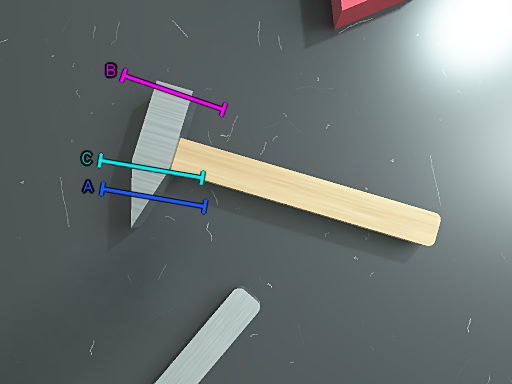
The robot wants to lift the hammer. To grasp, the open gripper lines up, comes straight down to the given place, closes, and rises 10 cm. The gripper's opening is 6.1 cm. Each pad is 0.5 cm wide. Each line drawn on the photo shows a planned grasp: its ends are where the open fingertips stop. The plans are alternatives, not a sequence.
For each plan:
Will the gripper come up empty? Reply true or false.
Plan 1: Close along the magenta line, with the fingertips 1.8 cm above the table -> false
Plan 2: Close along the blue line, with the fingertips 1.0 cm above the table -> false
